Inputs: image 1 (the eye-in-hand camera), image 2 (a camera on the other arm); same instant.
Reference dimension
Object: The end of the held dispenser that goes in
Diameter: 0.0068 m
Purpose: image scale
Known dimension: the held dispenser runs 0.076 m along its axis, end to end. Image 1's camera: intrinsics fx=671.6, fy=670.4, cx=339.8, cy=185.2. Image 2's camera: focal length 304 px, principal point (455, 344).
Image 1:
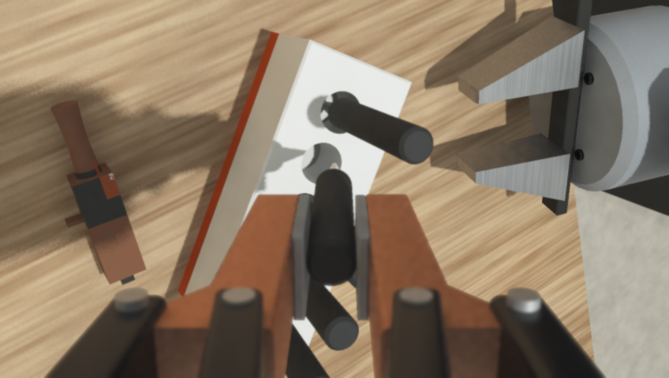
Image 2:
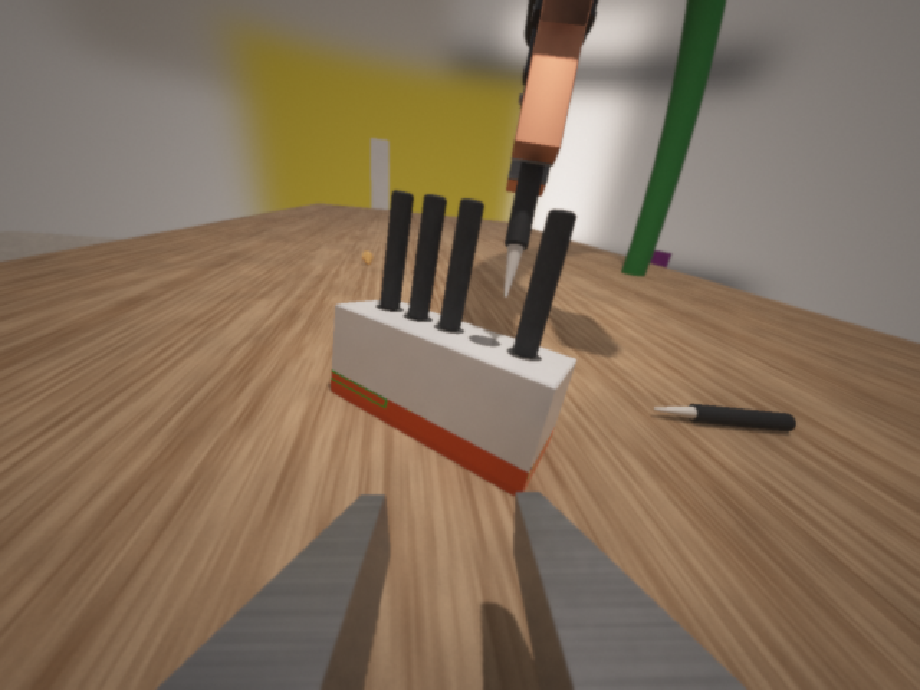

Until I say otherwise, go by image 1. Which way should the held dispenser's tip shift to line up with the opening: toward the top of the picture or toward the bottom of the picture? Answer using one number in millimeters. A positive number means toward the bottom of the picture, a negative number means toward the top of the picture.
4.6
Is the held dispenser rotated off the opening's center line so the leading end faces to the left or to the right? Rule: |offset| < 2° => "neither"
right
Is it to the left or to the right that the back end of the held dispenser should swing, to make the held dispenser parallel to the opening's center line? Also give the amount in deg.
right, 21.5°
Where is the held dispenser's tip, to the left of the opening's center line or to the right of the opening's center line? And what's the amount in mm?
left, 3.1 mm
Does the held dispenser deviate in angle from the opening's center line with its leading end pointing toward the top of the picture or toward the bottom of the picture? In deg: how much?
up, 0.7°
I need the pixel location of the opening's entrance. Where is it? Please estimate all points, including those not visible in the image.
(321, 163)
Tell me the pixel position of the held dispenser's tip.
(334, 165)
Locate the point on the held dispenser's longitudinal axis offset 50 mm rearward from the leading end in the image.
(332, 220)
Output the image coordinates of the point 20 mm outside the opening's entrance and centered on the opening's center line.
(344, 178)
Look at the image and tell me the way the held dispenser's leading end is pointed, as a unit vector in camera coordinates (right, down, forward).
[0.00, -0.29, 0.96]
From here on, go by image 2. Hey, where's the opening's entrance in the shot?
(484, 340)
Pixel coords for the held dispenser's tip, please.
(505, 296)
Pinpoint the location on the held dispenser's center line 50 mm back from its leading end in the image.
(528, 183)
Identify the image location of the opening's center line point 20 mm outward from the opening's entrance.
(494, 295)
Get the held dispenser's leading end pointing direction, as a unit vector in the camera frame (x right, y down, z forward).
[-0.21, 0.98, -0.05]
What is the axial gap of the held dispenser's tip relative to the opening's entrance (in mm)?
19.9 mm
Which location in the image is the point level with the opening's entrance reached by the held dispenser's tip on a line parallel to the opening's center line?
(494, 341)
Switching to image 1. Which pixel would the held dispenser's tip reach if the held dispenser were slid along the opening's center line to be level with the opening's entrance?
(312, 151)
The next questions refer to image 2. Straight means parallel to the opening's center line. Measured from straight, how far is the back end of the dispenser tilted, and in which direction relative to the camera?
21.5°, away from the camera
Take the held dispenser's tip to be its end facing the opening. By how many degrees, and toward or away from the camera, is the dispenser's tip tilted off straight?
21.5 degrees, toward the camera.
